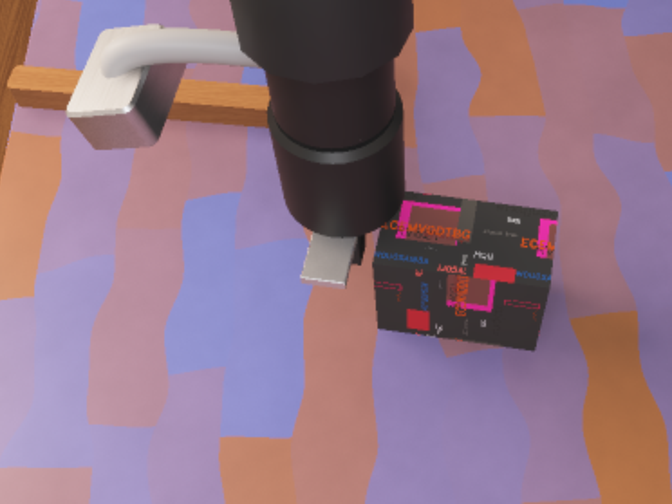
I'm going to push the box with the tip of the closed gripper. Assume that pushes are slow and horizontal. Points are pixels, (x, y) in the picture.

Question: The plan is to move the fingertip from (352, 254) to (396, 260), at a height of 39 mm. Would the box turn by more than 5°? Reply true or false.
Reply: false

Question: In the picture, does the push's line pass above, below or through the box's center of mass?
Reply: Through it
